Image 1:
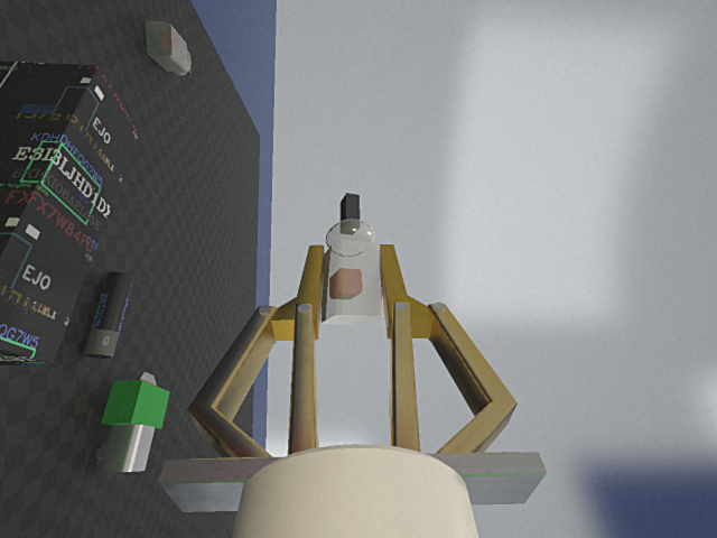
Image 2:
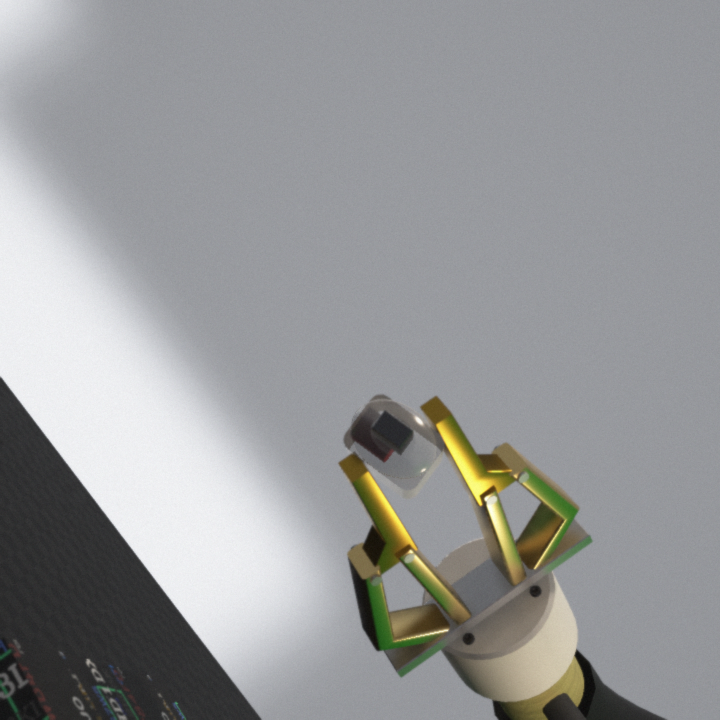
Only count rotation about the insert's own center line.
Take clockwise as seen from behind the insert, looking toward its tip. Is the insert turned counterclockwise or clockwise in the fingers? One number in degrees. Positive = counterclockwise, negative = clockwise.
-19
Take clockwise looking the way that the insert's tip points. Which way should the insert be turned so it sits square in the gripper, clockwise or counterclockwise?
counterclockwise
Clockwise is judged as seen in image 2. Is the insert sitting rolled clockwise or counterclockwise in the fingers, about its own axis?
counterclockwise
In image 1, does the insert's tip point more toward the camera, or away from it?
away
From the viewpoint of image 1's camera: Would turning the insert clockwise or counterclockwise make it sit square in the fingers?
counterclockwise
